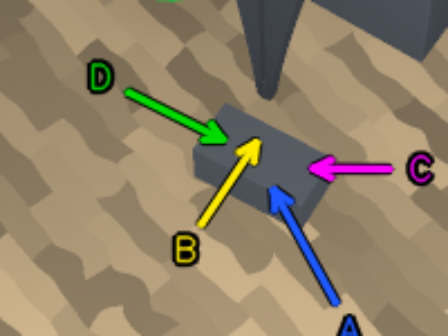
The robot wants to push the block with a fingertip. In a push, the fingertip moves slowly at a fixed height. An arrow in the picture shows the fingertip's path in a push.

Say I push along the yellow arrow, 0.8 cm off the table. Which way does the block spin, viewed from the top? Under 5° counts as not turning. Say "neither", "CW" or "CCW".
CW
